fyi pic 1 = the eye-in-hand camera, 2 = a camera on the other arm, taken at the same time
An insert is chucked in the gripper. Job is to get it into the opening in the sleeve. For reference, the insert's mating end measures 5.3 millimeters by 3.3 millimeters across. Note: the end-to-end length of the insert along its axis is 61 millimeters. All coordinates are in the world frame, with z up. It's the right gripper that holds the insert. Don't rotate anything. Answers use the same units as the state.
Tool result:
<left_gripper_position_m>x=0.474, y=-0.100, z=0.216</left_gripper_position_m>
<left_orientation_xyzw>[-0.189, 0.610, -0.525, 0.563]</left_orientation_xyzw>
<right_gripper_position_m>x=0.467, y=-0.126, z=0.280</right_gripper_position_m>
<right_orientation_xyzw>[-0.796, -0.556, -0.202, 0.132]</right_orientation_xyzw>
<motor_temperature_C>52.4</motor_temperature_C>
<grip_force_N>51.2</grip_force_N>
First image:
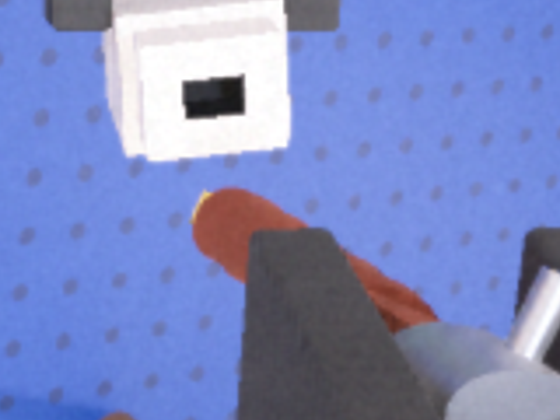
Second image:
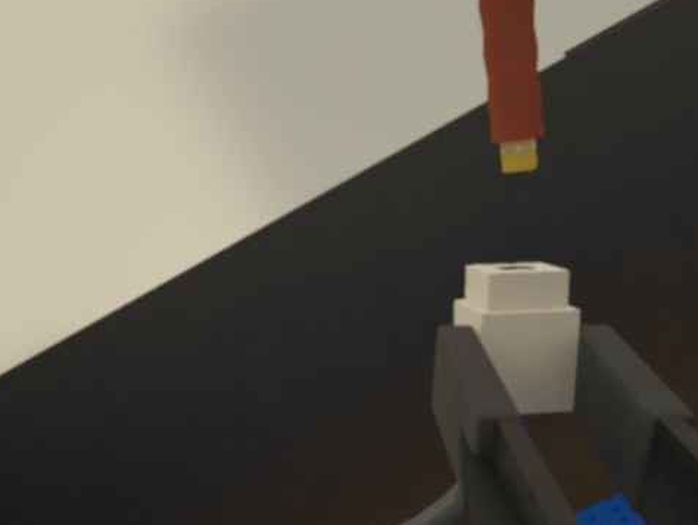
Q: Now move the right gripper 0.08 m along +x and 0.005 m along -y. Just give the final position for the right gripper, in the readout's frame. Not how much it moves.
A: x=0.547, y=-0.131, z=0.280
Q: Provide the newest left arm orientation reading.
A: [-0.189, 0.610, -0.525, 0.563]
